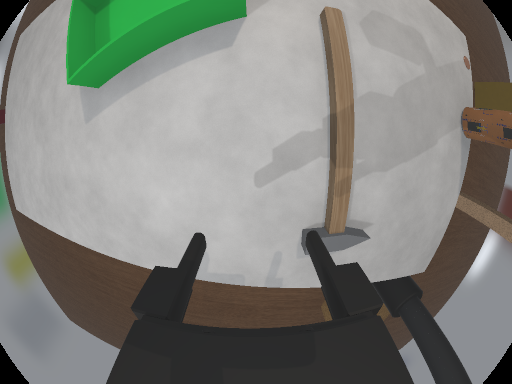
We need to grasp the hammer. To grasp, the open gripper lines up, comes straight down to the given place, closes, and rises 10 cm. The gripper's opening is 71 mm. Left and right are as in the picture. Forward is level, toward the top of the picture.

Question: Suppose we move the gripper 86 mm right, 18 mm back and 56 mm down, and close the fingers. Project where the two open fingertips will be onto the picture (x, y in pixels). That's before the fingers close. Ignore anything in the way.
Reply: (303, 224) and (361, 220)

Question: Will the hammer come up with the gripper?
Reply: Yes.

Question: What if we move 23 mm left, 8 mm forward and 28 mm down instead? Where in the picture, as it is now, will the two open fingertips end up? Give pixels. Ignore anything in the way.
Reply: (186, 212) and (270, 212)

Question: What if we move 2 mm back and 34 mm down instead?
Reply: (215, 220) and (295, 219)
